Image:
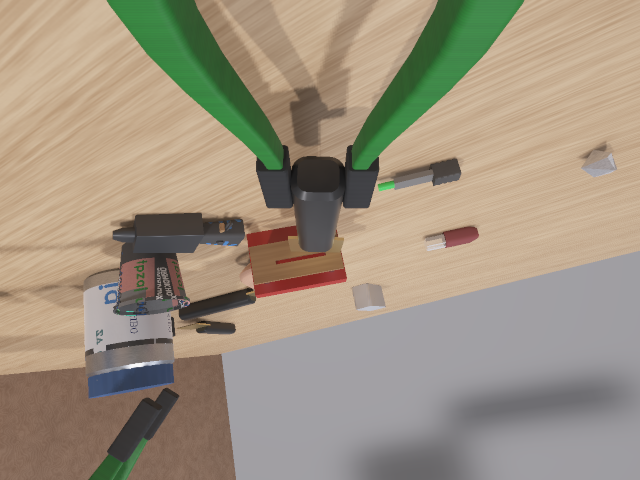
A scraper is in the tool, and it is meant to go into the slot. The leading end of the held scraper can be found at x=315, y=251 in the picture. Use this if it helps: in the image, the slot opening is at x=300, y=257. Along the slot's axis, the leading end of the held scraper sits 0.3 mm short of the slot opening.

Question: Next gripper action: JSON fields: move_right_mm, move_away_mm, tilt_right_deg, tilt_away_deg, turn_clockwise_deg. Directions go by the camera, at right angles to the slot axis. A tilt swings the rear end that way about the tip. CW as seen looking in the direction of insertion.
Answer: {"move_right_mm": -8.3, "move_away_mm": -2.9, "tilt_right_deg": 0, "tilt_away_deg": 4, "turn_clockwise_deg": -12}
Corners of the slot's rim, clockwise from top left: x=275, y=260, x=325, y=251, x=326, y=255, x=275, y=264
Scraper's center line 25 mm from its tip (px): x=315, y=240
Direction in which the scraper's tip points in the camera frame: [-0.02, 0.23, 0.97]
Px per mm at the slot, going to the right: 1.8
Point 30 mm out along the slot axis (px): x=298, y=241
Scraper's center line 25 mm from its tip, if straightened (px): x=315, y=237
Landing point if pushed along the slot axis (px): x=315, y=251
